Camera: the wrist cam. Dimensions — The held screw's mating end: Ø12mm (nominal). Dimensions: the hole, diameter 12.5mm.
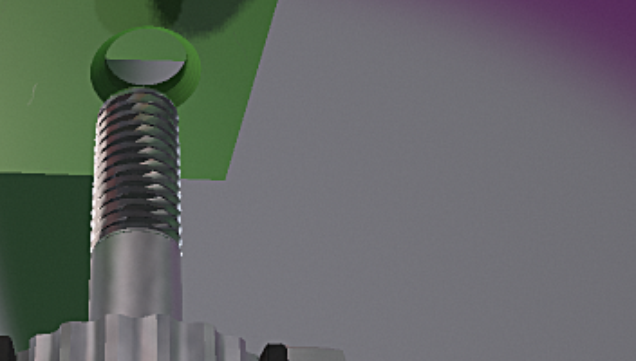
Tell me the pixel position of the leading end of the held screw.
(137, 118)
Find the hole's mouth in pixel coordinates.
(145, 74)
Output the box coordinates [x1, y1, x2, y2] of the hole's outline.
[103, 39, 187, 106]
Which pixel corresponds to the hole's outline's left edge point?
(103, 74)
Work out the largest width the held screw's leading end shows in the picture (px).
80
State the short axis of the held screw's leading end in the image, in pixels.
62
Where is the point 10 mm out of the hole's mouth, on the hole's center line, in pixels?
(143, 127)
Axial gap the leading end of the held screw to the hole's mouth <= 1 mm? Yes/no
no
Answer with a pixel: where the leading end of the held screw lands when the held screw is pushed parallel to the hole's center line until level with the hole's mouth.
(139, 71)
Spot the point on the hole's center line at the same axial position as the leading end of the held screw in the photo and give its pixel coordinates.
(143, 121)
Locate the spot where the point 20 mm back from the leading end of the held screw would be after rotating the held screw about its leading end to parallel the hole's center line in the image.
(132, 235)
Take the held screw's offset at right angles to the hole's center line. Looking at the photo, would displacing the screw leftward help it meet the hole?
No
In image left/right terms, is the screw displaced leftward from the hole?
Yes
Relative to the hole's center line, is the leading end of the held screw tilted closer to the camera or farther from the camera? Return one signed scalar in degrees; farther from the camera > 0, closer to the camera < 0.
3
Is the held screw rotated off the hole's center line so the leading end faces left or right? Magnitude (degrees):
1° left
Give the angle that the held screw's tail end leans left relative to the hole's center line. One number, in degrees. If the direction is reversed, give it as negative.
-1
